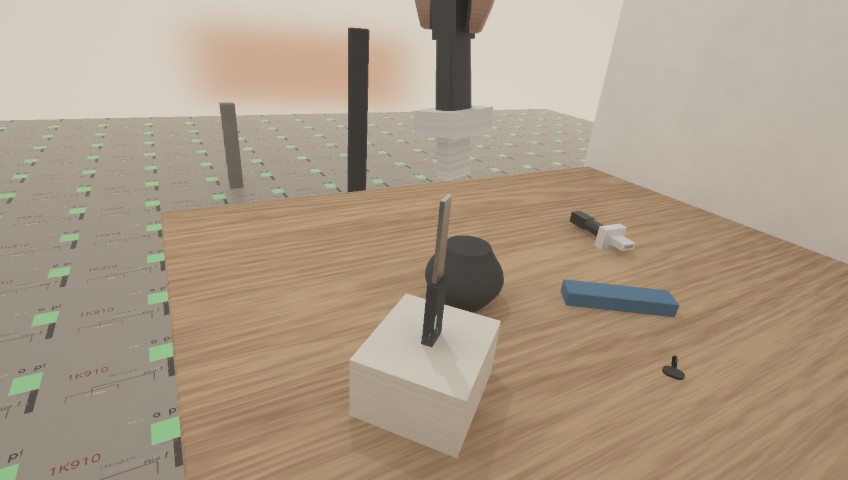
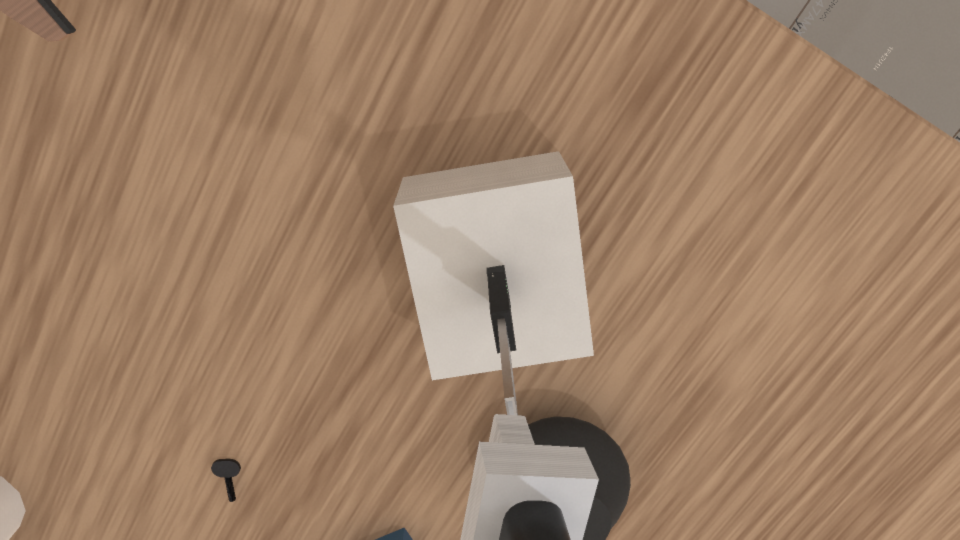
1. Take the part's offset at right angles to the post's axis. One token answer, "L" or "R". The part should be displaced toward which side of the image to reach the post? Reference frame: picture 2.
R

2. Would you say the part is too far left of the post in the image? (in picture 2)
Yes

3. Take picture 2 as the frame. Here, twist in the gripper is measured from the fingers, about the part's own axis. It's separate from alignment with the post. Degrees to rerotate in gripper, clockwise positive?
-13.2°

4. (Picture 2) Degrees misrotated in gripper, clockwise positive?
+13.2°

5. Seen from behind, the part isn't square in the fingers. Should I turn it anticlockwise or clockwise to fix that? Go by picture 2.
anticlockwise

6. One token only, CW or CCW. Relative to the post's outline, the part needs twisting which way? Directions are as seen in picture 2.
CCW

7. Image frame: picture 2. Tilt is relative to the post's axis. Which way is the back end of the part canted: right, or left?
It's canted right.

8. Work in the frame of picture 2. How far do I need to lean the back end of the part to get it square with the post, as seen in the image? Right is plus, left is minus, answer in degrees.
-6.8°
